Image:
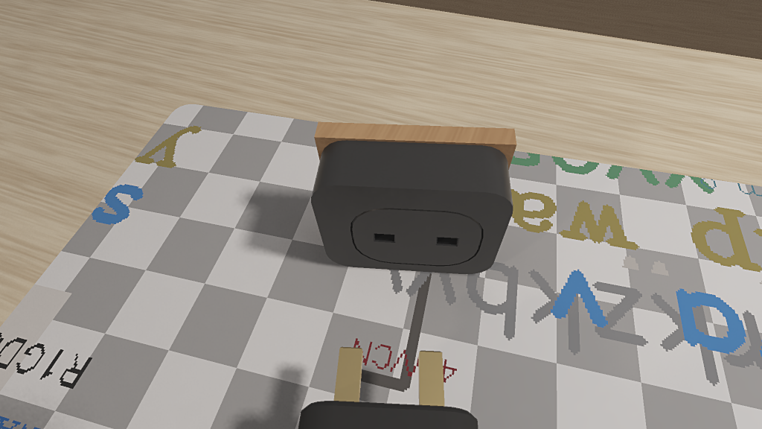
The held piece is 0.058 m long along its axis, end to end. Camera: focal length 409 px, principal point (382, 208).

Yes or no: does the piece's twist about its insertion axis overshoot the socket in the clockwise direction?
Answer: Yes

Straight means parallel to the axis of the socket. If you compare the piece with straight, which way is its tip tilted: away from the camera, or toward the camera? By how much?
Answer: Away from the camera, 4 degrees

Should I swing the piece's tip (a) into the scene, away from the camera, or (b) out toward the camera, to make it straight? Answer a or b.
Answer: b

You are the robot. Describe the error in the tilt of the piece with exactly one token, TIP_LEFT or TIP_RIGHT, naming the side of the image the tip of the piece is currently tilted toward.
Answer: TIP_LEFT

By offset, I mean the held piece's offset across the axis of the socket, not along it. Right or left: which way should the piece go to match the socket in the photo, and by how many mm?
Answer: Right, 5.6 mm

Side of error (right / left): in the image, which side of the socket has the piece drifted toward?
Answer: Left

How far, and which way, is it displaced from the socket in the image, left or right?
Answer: 5.6 mm left

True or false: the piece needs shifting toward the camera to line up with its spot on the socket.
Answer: False
